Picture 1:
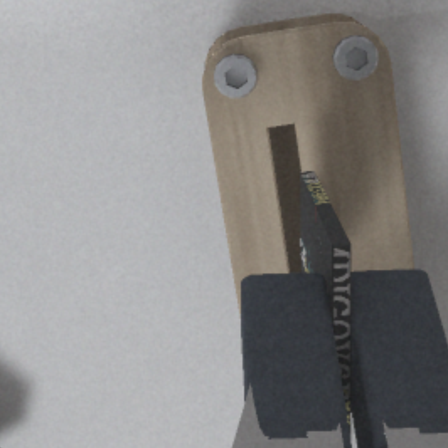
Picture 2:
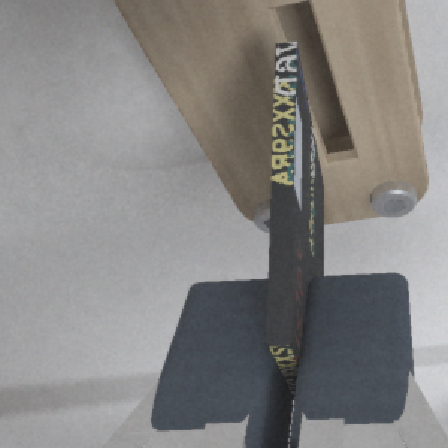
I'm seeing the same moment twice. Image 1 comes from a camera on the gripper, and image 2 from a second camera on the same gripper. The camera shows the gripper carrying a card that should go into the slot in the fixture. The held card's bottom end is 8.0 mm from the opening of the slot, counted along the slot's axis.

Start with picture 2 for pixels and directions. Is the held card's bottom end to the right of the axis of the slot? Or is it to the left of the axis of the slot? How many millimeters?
2.0 mm left

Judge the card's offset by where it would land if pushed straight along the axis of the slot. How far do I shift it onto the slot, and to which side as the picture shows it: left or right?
2.0 mm to the right

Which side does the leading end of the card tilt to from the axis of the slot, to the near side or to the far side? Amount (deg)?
3 deg to the near side

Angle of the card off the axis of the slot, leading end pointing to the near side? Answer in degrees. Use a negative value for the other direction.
3

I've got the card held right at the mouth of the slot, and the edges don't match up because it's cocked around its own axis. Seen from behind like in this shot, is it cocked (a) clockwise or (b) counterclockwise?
a

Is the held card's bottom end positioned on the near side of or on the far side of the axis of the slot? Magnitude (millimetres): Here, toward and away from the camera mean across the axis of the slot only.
4.0 mm to the near side

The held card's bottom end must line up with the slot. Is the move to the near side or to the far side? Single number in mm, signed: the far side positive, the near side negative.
4.0

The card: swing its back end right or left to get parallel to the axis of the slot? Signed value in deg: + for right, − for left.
1

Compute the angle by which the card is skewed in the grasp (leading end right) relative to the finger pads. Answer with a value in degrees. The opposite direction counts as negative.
0

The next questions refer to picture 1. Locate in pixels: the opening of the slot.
[293, 204]

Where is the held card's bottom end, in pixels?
[307, 248]

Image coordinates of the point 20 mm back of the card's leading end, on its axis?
[326, 303]

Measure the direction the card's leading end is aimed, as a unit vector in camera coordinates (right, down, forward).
[-0.02, -0.18, 0.98]

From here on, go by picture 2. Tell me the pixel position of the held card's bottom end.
[303, 122]

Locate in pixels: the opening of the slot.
[319, 94]

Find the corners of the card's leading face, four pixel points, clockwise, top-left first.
[275, 41], [296, 40], [323, 184], [307, 185]

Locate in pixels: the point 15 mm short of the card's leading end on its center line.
[301, 238]

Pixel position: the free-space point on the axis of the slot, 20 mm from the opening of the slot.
[321, 232]

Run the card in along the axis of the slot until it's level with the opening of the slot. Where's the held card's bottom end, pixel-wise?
[302, 69]

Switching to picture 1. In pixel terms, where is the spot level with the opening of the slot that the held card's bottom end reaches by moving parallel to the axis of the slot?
[302, 229]
